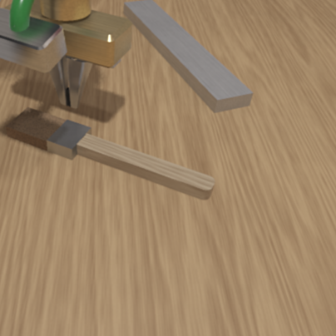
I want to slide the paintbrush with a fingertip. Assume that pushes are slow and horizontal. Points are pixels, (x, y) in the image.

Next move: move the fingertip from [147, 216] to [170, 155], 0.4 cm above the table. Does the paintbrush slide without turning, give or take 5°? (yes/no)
no
